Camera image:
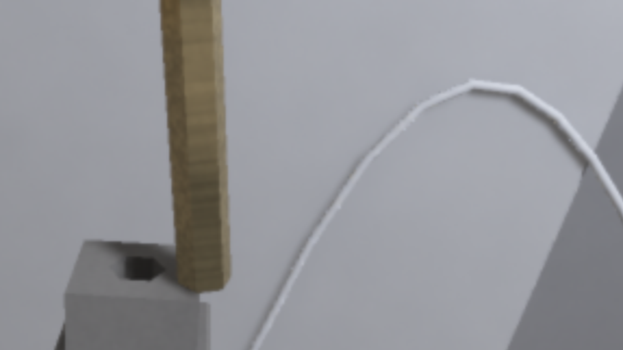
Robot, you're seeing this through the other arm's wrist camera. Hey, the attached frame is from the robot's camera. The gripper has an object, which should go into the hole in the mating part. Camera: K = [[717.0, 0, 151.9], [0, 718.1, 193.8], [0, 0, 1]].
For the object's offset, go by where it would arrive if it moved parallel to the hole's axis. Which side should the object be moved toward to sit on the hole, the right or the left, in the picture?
left
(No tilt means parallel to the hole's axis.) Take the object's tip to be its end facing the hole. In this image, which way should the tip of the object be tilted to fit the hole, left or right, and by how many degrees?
Left, 6 degrees
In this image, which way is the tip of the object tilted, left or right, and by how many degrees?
Right, 6 degrees
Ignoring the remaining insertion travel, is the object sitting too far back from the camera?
No.
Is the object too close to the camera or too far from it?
Too close
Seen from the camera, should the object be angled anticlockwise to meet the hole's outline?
No
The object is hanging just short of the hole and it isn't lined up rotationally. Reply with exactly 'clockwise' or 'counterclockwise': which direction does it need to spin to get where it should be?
clockwise
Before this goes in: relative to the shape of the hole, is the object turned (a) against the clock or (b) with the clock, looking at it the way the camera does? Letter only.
a
